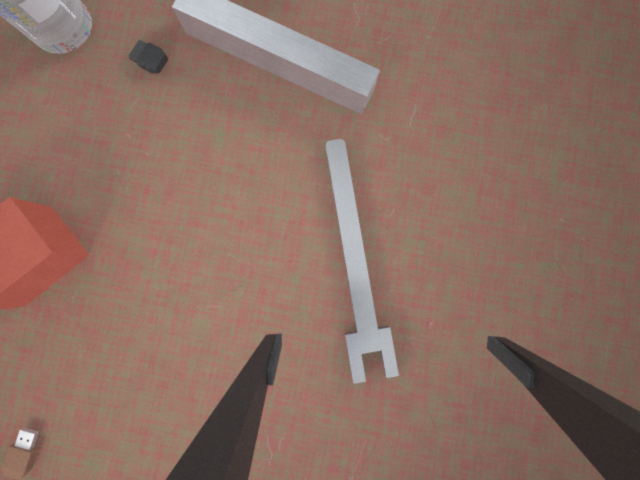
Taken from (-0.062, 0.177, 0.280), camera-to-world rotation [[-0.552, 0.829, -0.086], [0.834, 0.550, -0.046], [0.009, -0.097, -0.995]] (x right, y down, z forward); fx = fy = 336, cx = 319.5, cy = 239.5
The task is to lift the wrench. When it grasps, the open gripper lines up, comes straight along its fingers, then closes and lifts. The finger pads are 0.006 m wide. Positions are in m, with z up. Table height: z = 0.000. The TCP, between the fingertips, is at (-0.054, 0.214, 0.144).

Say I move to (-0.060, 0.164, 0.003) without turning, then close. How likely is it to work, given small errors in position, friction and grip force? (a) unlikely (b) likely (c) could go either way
a

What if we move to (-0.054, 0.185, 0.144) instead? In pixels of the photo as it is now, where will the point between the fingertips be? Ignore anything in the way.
(322, 299)

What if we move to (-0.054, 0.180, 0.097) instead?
(313, 287)

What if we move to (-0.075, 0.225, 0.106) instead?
(409, 303)
